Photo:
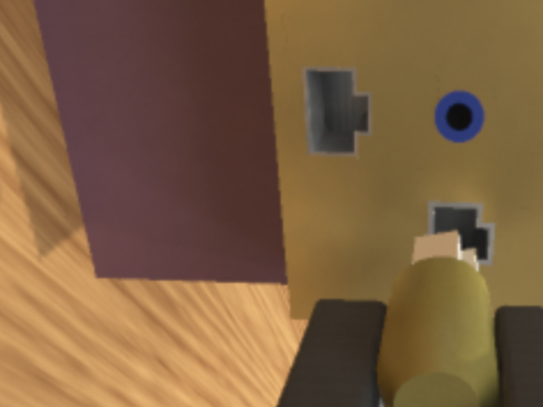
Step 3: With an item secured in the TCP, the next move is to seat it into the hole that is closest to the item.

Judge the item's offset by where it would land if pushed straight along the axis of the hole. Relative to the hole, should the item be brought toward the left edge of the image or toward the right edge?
It should be brought toward the right edge.
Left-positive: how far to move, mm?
-1.7 mm
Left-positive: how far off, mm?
1.7 mm
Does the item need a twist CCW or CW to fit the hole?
It needs an 11° twist CW.
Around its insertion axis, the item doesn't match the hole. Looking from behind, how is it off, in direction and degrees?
Counter-clockwise by 11°
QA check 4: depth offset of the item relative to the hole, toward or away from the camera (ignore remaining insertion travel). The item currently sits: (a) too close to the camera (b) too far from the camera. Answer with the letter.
b
